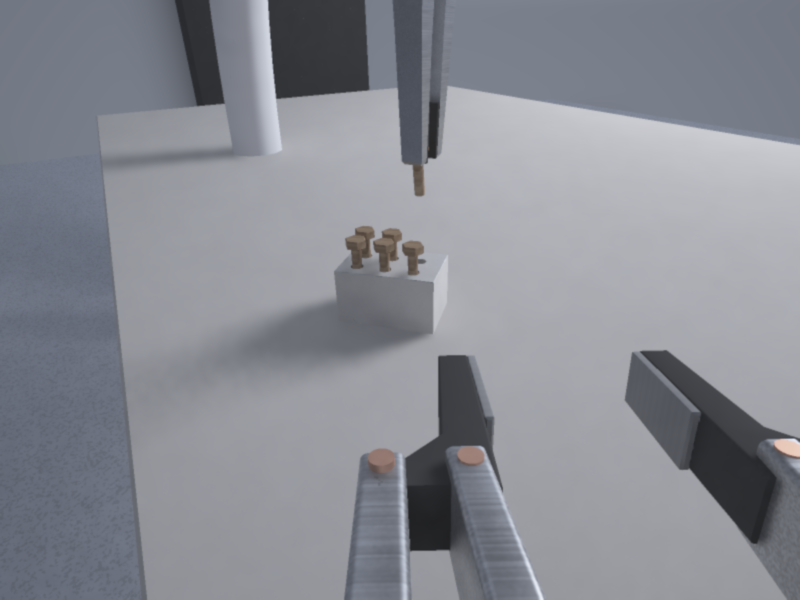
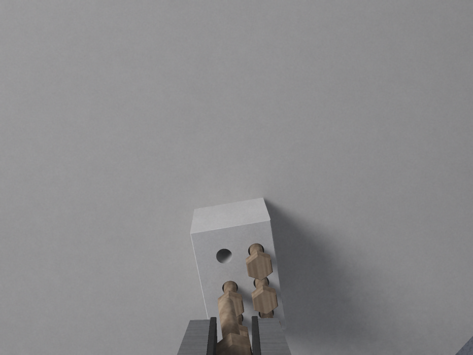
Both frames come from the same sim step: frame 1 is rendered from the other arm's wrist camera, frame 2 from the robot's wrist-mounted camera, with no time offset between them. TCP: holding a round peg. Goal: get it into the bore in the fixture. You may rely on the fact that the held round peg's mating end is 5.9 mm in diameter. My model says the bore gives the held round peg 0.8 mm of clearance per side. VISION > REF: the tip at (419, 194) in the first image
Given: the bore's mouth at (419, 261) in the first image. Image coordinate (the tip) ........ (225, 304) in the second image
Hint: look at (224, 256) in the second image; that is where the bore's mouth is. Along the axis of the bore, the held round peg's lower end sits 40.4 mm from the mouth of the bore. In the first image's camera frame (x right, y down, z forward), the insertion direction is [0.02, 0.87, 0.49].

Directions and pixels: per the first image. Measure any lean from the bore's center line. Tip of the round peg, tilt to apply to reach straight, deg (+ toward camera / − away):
4°
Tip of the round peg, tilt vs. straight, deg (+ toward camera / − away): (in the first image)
-4°
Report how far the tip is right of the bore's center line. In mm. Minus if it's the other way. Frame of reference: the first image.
0
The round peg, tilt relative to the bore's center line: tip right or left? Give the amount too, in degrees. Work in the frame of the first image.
Right, 3°
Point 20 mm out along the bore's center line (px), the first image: (419, 229)
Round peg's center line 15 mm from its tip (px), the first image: (418, 168)
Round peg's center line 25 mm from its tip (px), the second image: (233, 350)
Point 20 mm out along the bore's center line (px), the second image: (224, 277)
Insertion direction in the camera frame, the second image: [-0.05, -0.25, 0.97]
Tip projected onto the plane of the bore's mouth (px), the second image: (224, 255)
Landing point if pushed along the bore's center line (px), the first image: (420, 261)
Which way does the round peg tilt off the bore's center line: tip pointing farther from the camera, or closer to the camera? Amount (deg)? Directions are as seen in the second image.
Closer, 2°
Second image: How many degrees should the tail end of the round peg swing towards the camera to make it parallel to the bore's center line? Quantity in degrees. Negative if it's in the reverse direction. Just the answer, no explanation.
2
